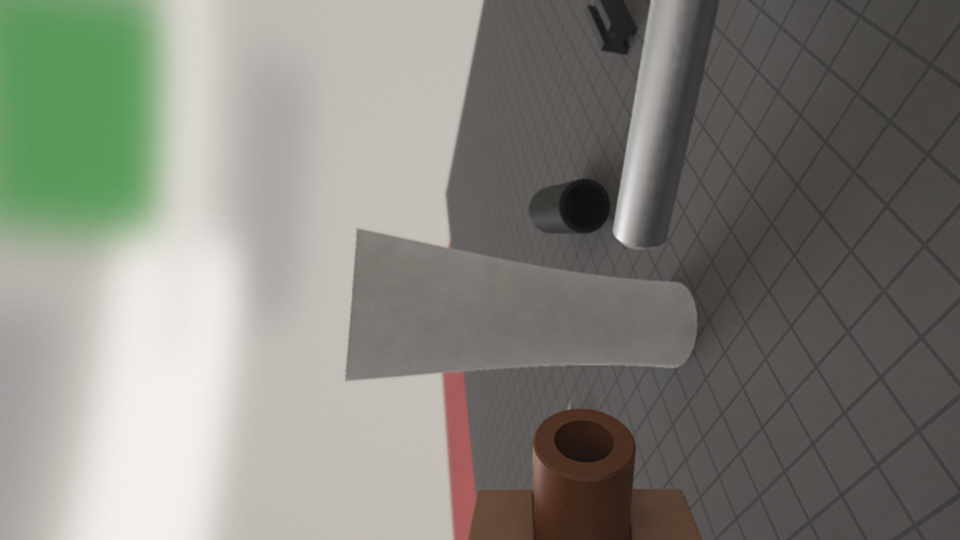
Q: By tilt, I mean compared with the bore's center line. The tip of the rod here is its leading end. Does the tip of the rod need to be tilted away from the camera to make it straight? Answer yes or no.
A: no

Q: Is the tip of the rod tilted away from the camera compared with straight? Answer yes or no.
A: yes

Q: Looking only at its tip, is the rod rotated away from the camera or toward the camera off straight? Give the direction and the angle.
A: Away from the camera, 4°

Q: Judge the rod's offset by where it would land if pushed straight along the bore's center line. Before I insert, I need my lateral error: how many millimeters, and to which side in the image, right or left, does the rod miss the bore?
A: 6.1 mm, right

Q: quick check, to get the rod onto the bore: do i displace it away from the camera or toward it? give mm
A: toward the camera, 6.9 mm

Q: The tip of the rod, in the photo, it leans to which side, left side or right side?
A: left

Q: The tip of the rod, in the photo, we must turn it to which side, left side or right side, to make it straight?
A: right

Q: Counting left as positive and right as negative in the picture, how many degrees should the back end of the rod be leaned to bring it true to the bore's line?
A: 6°
